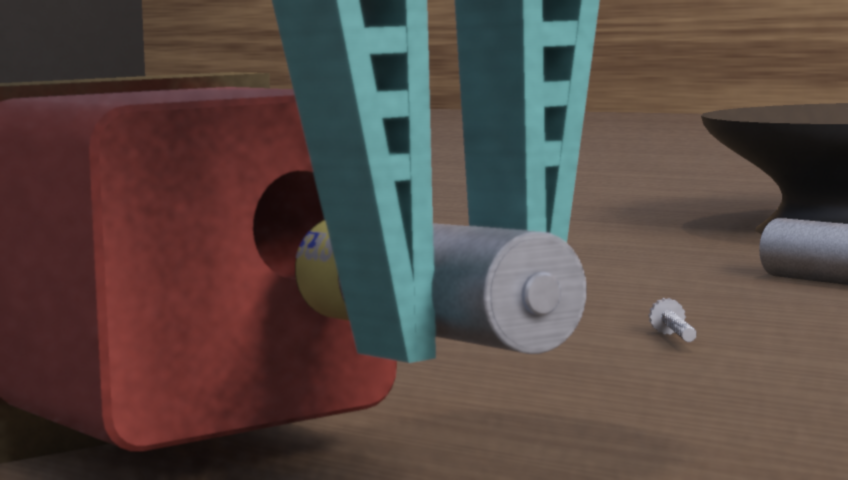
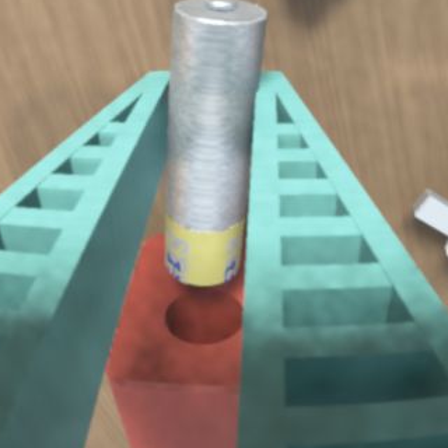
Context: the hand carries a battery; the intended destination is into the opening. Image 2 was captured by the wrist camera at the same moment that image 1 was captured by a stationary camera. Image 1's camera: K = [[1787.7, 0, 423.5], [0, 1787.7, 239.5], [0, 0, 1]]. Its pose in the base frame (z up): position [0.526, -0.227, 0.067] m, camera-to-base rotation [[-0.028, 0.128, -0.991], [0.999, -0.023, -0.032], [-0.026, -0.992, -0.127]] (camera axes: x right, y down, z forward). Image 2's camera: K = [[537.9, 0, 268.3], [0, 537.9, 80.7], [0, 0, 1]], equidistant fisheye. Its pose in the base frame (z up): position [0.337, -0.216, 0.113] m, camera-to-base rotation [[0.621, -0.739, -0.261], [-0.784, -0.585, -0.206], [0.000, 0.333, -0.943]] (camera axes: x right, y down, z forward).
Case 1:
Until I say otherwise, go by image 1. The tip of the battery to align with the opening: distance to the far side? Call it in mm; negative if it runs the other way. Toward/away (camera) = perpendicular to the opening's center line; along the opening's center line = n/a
-1.6
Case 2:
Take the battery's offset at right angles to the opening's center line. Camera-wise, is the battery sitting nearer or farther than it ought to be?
farther
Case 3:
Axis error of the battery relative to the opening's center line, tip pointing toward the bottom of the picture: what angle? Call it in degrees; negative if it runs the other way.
1
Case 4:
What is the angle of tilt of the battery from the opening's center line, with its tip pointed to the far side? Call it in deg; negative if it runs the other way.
7
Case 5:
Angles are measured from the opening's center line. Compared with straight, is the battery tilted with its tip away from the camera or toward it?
It's tilted with its tip away from the camera.
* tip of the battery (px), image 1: [339, 267]
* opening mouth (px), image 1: [299, 224]
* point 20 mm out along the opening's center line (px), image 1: [379, 236]
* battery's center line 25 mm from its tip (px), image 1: [429, 279]
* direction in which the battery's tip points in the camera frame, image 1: [-0.50, -0.05, 0.86]
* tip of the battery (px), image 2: [202, 262]
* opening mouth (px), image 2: [204, 315]
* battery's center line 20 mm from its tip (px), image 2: [207, 176]
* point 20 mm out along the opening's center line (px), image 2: [197, 234]
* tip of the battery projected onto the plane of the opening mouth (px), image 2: [205, 297]
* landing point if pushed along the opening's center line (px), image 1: [303, 260]
